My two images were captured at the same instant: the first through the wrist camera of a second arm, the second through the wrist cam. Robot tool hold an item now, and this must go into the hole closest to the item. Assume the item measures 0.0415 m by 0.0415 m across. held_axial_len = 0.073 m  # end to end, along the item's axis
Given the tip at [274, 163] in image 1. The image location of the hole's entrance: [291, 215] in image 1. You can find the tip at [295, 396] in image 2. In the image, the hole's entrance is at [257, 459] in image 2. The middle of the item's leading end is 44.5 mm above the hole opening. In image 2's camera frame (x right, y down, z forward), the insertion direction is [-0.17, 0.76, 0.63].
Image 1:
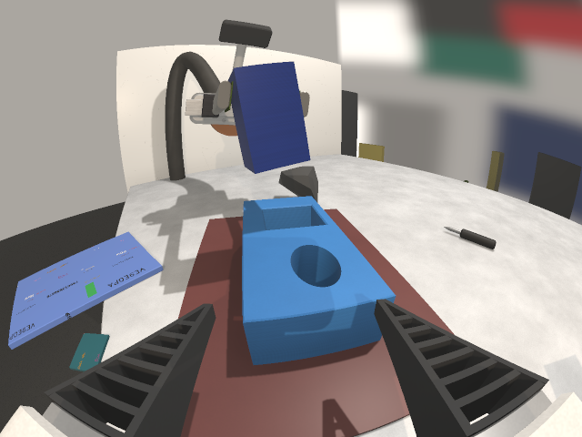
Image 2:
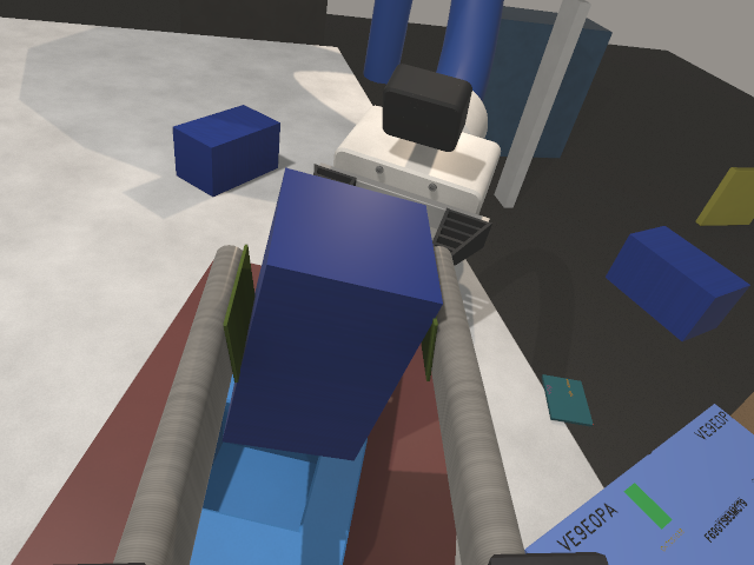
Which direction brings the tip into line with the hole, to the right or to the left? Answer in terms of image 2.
left
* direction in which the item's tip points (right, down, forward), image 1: [0.17, 0.90, 0.41]
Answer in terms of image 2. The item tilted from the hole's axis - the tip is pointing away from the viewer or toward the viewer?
away
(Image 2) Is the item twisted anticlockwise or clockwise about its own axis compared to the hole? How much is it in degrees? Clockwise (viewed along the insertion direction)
11° anticlockwise
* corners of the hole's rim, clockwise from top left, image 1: [262, 208], [311, 204], [326, 224], [266, 229]
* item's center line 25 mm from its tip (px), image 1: [268, 131]
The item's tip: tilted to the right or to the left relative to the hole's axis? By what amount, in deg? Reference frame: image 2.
9° left
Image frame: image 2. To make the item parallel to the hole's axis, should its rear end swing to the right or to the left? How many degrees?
9° left
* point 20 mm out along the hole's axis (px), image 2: [258, 429]
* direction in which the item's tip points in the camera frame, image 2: [-0.31, 0.71, 0.63]
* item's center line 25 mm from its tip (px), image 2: [313, 349]
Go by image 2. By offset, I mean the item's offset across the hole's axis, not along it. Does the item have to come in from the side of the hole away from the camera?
No
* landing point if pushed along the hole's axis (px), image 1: [276, 216]
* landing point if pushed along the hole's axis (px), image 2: [287, 467]
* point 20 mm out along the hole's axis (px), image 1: [291, 192]
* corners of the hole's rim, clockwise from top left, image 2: [222, 399], [327, 424], [298, 529], [174, 499]
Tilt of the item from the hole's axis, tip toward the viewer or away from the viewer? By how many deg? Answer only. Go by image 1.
1° away
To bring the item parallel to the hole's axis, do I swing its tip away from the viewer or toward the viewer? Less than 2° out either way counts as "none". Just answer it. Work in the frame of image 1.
none
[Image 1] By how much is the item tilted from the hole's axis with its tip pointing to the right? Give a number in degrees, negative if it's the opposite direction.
9
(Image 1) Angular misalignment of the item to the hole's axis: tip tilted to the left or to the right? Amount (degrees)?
9° right
